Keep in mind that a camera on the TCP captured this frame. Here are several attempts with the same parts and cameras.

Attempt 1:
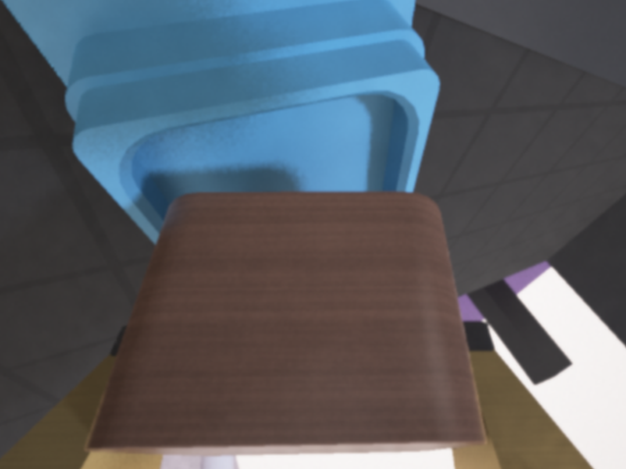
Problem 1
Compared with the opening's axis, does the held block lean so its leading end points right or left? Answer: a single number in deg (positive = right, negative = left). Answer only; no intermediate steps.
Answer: +17

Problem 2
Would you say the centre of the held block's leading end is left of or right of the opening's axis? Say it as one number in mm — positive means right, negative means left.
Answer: +1.0

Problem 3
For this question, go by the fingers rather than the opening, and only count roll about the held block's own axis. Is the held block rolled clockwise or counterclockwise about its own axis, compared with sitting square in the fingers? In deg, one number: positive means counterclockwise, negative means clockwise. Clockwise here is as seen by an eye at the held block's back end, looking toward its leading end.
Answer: 0

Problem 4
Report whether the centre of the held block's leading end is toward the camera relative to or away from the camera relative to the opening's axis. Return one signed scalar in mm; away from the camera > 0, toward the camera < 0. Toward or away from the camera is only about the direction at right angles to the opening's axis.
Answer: +3.6

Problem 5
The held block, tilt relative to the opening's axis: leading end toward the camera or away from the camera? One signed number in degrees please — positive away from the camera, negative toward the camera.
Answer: +2
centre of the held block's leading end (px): [314, 265]
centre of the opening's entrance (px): [295, 215]
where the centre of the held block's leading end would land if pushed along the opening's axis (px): [300, 222]

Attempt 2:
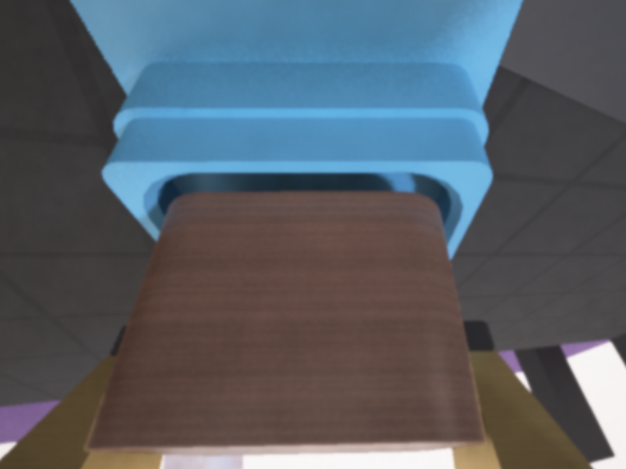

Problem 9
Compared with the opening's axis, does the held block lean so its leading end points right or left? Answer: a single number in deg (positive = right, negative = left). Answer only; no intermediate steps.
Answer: 0

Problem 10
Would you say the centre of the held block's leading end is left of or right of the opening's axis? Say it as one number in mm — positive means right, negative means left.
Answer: 0.0

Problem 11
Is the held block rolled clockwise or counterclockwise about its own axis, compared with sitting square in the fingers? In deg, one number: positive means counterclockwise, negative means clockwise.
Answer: 0

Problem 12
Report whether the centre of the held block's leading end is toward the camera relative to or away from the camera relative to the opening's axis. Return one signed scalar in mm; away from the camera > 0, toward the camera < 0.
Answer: 0.0

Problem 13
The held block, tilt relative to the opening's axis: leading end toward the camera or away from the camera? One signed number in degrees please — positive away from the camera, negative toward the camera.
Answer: 0
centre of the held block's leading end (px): [314, 265]
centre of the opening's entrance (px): [314, 265]
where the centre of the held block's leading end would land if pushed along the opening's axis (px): [314, 265]
